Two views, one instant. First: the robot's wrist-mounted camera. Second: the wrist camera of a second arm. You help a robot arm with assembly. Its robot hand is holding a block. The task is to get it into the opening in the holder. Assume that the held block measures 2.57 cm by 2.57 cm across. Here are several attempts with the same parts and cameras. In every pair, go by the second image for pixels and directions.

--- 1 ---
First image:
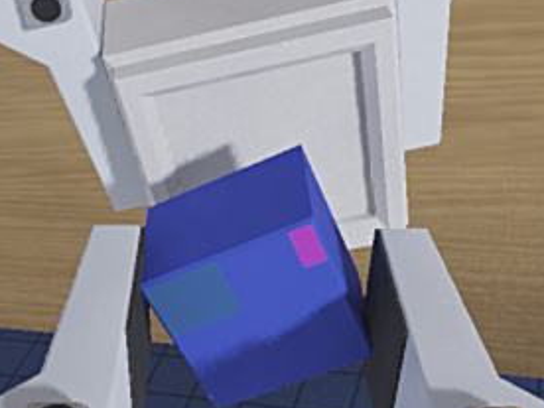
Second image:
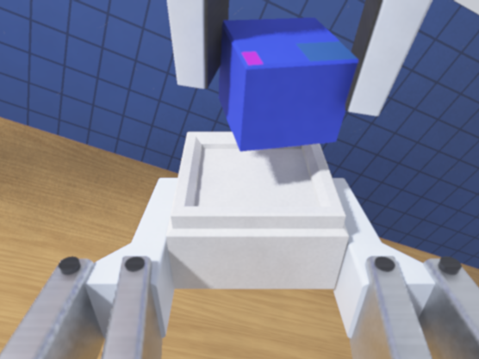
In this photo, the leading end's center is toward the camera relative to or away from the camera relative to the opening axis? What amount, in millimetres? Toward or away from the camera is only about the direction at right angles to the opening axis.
Away, 4.9 mm
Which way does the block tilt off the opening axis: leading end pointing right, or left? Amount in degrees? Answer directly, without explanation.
Left, 4 degrees
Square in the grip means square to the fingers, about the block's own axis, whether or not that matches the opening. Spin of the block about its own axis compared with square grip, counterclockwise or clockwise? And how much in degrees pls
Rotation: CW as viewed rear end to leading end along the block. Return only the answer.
Counterclockwise, 26 degrees
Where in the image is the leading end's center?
(273, 120)
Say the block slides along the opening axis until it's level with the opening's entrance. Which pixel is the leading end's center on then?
(270, 158)

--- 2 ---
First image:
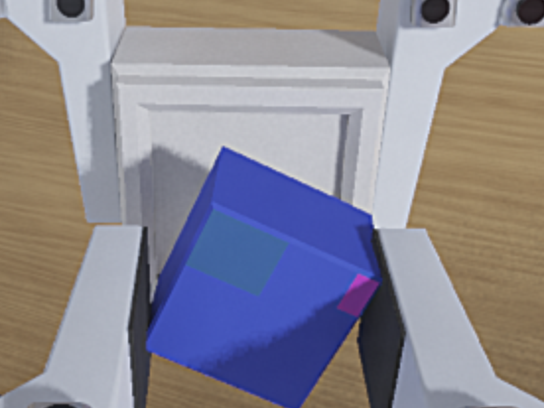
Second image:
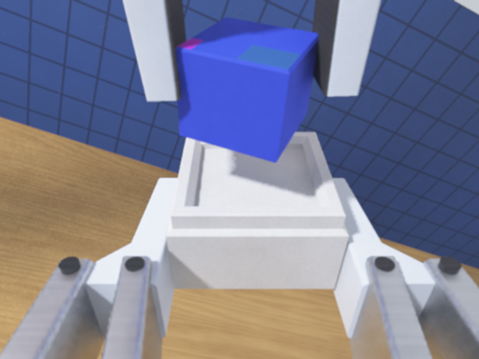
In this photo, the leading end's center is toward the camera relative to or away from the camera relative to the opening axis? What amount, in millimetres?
Away, 0.2 mm
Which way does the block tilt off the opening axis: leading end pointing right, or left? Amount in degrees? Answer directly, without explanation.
Left, 3 degrees
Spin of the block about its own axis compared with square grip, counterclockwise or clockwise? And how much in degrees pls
Clockwise, 24 degrees
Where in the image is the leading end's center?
(246, 126)
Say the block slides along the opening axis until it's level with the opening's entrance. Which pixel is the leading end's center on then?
(245, 166)
